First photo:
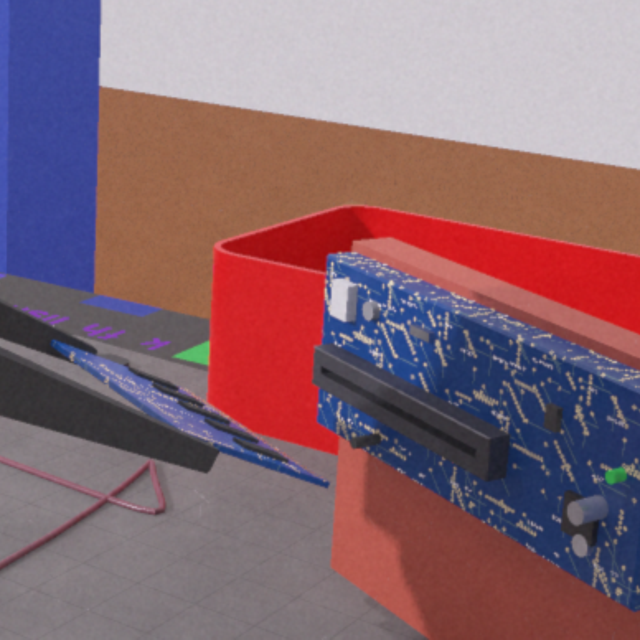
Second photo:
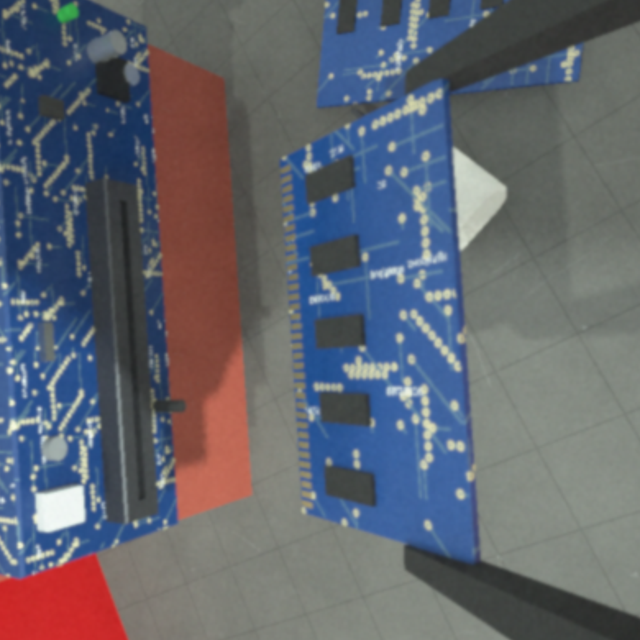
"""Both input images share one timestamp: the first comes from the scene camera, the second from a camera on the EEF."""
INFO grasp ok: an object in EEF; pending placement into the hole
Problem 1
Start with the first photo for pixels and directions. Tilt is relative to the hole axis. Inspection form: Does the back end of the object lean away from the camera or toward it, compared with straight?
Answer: The back end leans 11° toward the camera.
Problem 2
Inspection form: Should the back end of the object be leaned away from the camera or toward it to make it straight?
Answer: The back end should be leaned 11° away from the camera.
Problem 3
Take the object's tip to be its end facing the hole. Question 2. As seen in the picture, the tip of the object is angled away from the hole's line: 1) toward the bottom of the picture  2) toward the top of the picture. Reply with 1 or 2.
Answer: 1
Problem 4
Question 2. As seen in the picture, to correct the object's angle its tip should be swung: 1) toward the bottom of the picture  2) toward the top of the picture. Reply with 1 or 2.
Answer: 2
